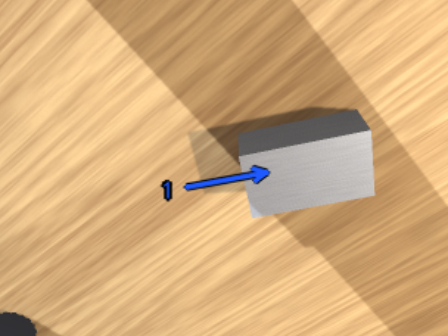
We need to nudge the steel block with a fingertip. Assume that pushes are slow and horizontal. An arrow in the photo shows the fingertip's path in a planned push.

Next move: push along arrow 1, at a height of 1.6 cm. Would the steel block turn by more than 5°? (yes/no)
no
